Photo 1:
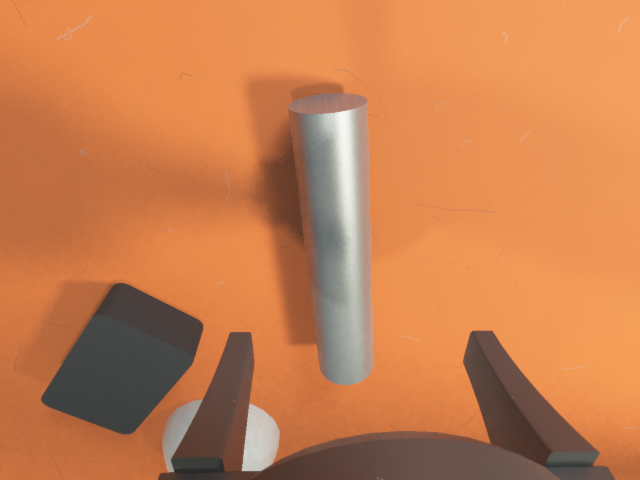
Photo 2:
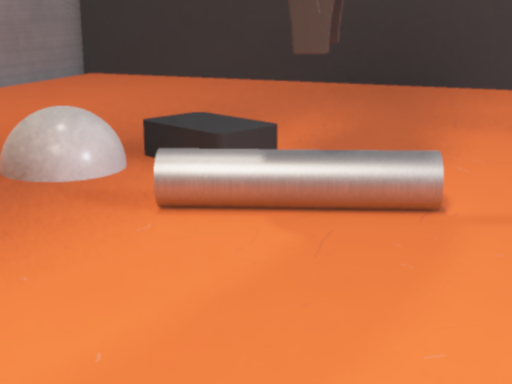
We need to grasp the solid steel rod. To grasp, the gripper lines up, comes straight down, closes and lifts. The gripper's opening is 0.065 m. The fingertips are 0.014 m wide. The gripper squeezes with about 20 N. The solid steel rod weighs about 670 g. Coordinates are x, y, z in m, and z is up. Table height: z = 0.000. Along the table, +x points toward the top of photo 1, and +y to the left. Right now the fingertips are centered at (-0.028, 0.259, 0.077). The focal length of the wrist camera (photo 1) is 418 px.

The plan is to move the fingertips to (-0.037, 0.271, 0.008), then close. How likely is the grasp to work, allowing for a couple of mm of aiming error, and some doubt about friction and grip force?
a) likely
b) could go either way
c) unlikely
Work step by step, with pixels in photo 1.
Open fingertips: (244, 251) and (387, 250)
Their height above the table: 0.008 m
Way in: clear.
The fingers overlap it by 0.020 m from their tips.
Width at the pads: 0.029 m
Once gripped, the pads press on it head-on.
Weight: about 670 g
Center of mass: (338, 257), 0.001 m horizontally from the middle of where it's gripped
The pads can hold that.
Answer: a

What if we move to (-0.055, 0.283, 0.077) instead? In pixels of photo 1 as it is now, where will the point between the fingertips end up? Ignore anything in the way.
(283, 407)

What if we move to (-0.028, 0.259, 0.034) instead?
(349, 265)

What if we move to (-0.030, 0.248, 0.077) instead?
(394, 352)

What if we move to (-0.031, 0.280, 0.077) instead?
(291, 356)

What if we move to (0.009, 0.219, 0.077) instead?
(518, 244)

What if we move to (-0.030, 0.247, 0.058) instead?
(388, 310)
